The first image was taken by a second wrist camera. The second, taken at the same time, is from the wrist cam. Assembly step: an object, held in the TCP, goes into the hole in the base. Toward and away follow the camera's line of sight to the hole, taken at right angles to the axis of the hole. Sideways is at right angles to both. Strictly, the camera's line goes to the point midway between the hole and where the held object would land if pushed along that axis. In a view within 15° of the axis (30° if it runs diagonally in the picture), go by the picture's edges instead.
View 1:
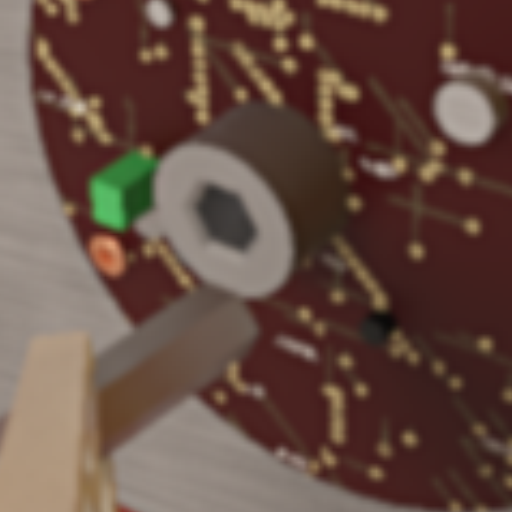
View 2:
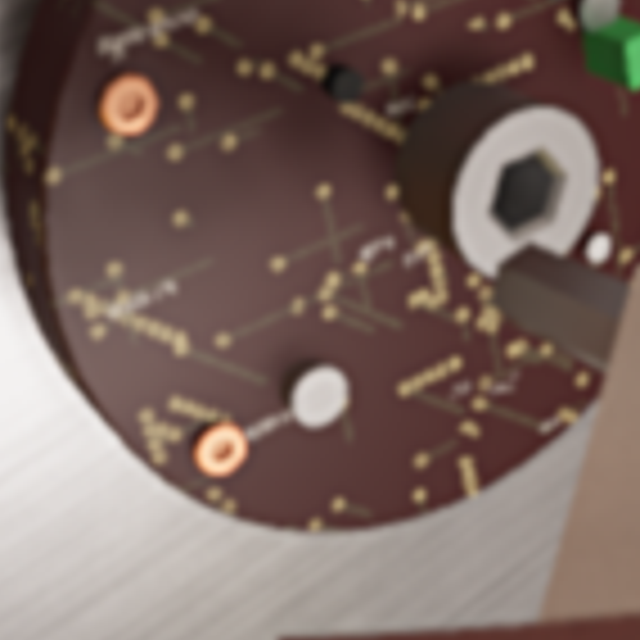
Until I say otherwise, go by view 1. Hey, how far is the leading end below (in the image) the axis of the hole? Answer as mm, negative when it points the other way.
9.1

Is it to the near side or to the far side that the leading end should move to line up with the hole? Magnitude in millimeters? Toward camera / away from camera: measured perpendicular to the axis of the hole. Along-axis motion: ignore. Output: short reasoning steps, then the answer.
View 1: leading end at [230, 315], hole at [221, 222]
View 2: leading end at [518, 281], hole at [528, 194]
Let g be the gap along the axis, d the offset away from view 1's camera, and s the offset downward in view 1
s ≈ 9.1 mm
In view 1 it looks 5.5 mm out along the axis: 0.77 g + 0.64 d - 0.02 s = 5.5
In view 2 it looks 8.8 mm across the axis (down is positive): -1.0 d + 0.05 s = 8.8
Solving: g = 14.3 mm, d = -8.3 mm
So: far side, 8.3 mm

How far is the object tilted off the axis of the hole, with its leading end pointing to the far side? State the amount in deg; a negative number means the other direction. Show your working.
If it were straight, the object would be seen about 52° from end-on
It's seen about 55° from end-on
Its back end leans 55 - 52 = 3° to the far side, so its leading end points to the near side
So: -3

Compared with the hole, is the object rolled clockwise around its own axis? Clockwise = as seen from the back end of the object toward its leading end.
no

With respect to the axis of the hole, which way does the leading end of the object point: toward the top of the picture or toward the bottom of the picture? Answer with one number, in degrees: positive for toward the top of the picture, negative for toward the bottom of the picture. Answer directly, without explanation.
-4
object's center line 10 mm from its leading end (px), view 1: [167, 360]
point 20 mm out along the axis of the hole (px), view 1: [112, 305]
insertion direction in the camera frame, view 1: [0.67, -0.34, 0.66]
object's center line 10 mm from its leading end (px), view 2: [582, 312]
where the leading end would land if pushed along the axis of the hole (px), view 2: [442, 237]
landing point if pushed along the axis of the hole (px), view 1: [304, 253]
